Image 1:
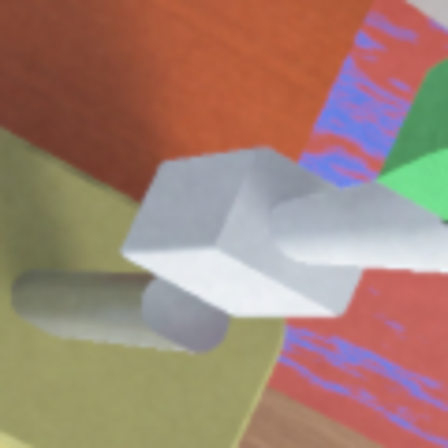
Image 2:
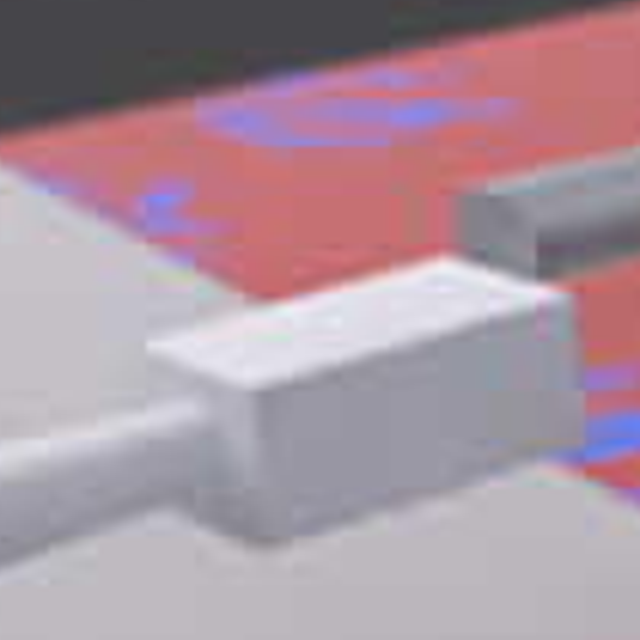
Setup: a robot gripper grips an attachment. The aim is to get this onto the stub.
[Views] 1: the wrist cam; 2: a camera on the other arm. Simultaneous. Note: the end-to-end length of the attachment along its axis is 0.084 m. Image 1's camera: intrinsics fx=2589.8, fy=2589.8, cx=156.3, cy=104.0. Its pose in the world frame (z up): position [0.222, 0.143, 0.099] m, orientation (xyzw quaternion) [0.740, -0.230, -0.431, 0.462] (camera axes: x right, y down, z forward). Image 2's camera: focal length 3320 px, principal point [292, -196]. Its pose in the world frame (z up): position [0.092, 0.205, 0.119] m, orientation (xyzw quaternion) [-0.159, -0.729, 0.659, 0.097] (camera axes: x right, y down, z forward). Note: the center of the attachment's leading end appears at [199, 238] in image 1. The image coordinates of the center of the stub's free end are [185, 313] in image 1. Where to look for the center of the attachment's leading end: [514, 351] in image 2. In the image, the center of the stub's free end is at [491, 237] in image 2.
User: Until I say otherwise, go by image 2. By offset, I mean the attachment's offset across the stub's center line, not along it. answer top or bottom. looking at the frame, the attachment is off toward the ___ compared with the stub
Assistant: bottom
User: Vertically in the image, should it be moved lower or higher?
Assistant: Higher
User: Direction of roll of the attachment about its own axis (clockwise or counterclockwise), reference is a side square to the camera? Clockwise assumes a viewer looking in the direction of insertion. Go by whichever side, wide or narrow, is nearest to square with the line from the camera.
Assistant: clockwise
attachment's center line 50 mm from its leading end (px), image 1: [427, 221]
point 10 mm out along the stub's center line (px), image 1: [222, 316]
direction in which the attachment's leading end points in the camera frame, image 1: [-0.36, 0.08, 0.93]
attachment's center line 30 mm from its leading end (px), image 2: [129, 467]
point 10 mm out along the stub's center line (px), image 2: [369, 267]
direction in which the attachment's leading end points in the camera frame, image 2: [0.82, -0.15, 0.55]
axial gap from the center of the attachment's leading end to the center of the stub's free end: 0.3 mm
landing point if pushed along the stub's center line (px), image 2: [518, 350]
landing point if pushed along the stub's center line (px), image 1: [198, 238]
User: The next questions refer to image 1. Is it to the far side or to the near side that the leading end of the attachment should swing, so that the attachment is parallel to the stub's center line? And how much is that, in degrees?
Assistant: far side, 1°
